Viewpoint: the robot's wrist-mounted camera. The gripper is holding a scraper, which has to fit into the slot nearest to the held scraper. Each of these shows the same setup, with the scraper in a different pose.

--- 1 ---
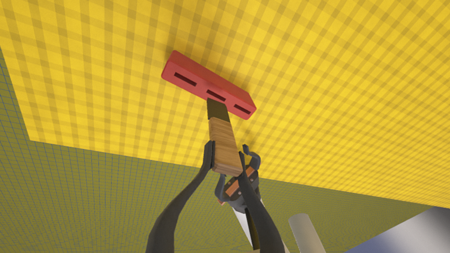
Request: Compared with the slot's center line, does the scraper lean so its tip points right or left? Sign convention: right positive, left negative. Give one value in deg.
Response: 0
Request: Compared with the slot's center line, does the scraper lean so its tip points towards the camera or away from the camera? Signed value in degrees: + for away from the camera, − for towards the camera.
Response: 0

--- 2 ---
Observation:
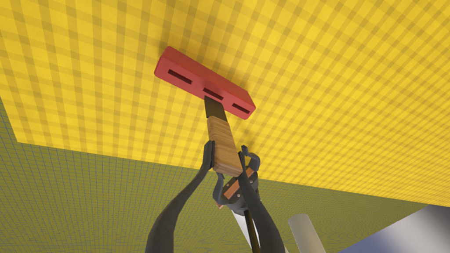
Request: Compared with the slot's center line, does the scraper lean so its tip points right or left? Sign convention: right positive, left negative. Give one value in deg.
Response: -2
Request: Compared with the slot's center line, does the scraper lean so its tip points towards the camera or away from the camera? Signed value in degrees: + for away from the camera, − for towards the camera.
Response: -1

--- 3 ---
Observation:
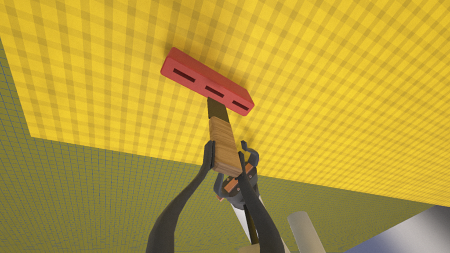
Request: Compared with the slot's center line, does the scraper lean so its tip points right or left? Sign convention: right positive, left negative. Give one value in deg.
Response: 0
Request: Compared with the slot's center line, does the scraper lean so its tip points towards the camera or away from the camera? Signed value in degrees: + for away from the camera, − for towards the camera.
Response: 0

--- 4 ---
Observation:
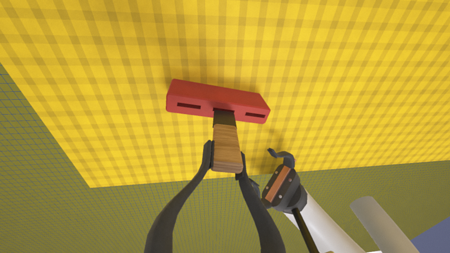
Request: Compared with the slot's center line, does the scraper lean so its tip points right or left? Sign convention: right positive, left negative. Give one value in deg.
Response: +4
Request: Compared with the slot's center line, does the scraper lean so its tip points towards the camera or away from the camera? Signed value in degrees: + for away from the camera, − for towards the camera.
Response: +9

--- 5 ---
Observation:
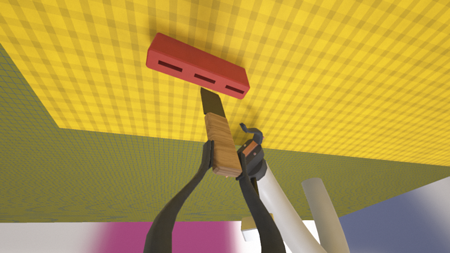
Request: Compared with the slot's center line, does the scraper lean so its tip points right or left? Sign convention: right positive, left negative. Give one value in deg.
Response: -7
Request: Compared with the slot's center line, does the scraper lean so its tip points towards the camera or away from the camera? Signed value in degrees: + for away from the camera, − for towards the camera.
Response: +3

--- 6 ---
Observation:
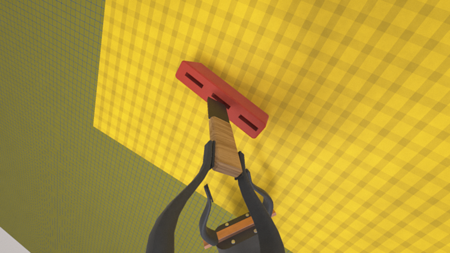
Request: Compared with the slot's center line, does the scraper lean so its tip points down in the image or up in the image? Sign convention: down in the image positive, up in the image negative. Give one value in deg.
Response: -28
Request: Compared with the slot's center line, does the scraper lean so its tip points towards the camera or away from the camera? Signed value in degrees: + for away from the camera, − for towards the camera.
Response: +16

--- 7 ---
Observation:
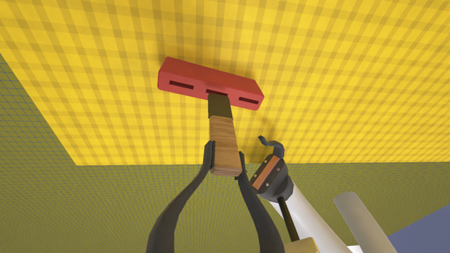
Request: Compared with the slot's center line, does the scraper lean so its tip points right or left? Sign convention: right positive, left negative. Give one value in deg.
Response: +1
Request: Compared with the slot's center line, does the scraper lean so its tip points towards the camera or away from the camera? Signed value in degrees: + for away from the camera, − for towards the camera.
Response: -3

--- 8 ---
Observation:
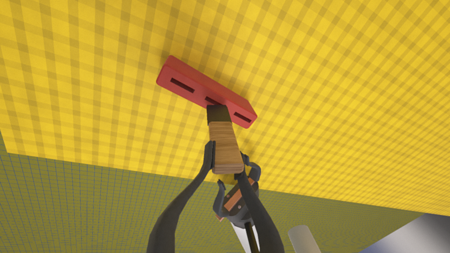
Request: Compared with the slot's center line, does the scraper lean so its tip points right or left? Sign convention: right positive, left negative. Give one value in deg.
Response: +1
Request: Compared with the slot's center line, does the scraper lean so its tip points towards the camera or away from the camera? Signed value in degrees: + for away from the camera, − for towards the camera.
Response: +1
